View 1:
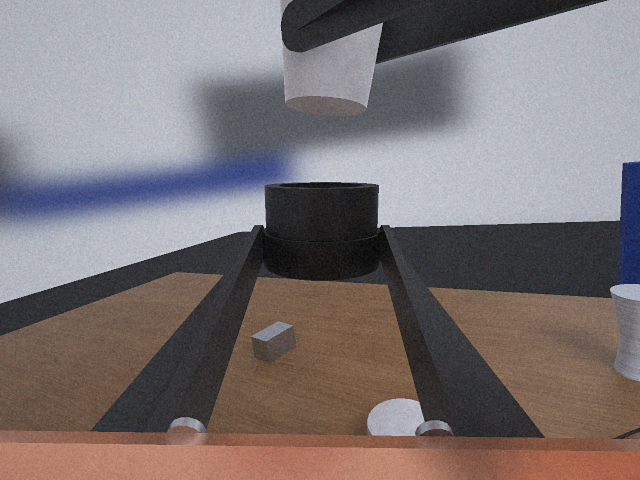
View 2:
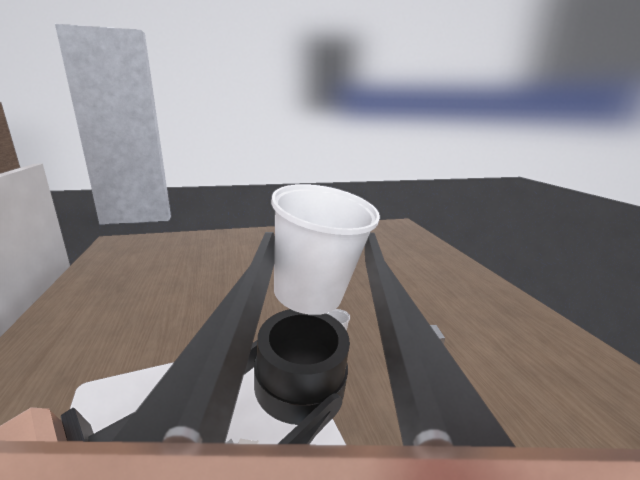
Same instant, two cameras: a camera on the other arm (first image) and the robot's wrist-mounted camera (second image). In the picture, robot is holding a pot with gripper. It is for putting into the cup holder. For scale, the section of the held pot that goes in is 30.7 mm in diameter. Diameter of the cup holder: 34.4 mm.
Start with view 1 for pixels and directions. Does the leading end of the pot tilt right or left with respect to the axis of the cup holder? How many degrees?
Left, 4 deg

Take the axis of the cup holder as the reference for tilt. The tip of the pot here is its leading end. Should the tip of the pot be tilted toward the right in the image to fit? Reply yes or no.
yes

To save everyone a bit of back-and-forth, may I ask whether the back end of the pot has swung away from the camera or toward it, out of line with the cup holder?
Away

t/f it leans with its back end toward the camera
false

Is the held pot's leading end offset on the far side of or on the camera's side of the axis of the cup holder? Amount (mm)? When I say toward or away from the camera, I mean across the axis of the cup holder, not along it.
Camera's side, 1.7 mm

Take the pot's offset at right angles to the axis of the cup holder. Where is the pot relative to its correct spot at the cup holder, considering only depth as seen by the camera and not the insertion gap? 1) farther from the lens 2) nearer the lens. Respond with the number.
2
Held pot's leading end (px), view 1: (325,107)
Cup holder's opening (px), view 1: (321,184)
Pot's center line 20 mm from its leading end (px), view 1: (329,50)
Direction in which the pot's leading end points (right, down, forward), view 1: [-0.07, 0.99, 0.15]
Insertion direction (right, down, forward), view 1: [0.00, 0.98, 0.22]
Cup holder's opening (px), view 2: (304,337)
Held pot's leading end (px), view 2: (307,291)
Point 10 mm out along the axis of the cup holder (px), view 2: (305,321)
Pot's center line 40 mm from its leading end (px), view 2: (325,210)
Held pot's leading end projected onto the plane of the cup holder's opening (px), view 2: (303,340)
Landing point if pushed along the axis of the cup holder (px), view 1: (325,185)
